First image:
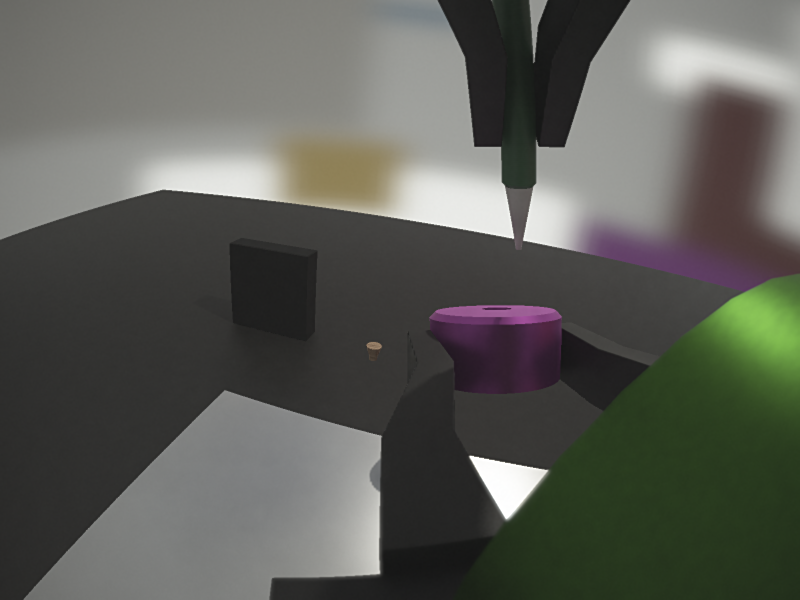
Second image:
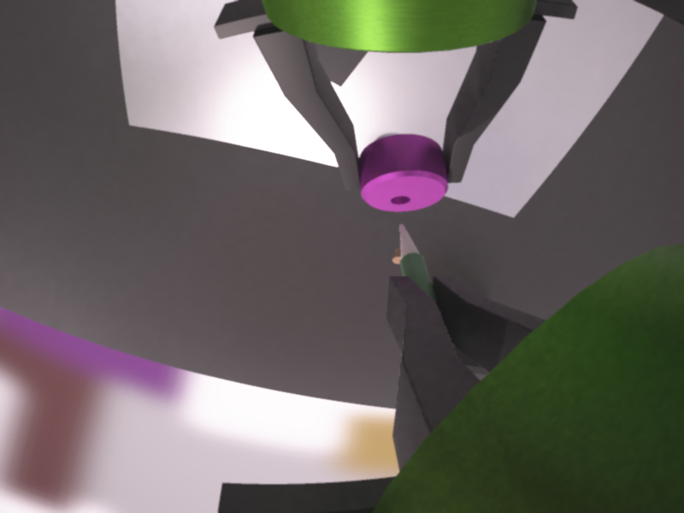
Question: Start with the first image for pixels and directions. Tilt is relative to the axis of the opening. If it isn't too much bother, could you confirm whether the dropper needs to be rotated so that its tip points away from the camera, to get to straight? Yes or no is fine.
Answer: No

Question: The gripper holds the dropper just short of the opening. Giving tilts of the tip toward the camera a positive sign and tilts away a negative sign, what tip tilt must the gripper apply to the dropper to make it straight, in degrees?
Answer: +24°

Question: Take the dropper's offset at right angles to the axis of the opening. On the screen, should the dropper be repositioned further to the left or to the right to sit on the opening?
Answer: It should be repositioned further to the left.

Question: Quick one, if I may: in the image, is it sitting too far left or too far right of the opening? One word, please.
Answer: right

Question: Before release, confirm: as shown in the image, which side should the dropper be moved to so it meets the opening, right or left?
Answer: Left

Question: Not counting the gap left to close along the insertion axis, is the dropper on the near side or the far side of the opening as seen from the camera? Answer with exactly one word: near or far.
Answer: near

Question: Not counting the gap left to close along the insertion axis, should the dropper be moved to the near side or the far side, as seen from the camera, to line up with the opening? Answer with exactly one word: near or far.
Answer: far

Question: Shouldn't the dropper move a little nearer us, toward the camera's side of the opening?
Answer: No

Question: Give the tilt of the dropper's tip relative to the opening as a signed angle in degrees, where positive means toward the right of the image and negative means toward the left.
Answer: -2°
